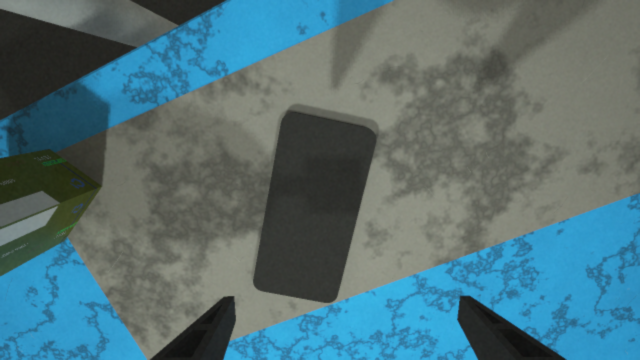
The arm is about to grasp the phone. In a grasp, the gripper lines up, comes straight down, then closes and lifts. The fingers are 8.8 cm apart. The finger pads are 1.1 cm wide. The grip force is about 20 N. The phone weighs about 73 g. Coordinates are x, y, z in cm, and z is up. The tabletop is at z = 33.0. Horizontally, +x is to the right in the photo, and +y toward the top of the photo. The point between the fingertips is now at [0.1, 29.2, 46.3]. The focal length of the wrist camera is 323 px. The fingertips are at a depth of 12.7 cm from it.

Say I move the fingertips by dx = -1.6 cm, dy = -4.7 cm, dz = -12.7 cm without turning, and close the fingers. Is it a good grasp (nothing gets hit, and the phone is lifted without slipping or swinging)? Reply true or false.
false
